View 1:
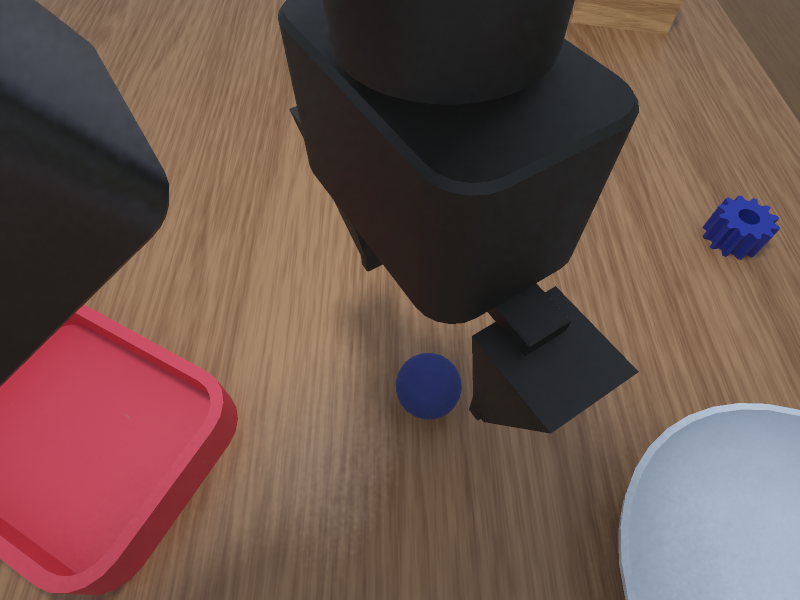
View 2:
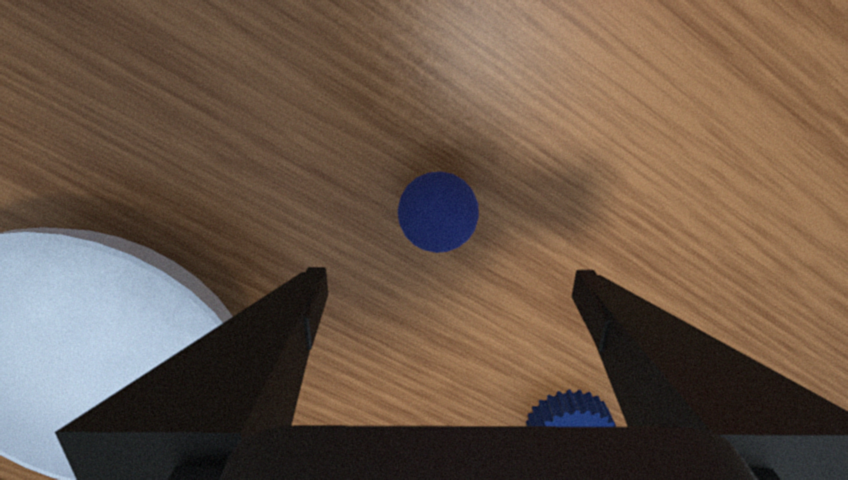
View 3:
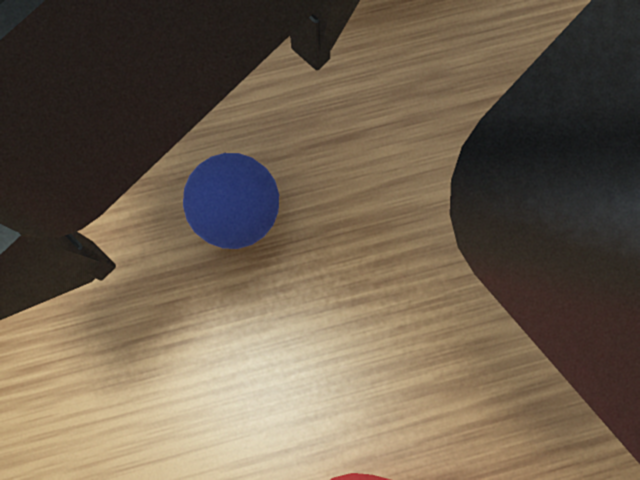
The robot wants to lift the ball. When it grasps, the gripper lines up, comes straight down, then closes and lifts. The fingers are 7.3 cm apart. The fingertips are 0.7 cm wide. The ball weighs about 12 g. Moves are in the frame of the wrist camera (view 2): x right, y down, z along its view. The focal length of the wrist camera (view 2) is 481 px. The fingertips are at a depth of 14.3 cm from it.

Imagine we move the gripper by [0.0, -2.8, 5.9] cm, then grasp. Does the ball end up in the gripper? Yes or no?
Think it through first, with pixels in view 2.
Open fingertips: [356, 202] and [529, 204]
Their height above the table: 1.3 cm
Way in: clear.
The fingers overlap it by 2.1 cm from their tips.
Width at the pads: 3.3 cm
Once gripped, the pads press on it head-on.
Weight: about 12 g
Center of mass: [438, 212], 0.2 cm horizontally from the middle of where it's gripped
The pads can hold that.
Answer: Yes
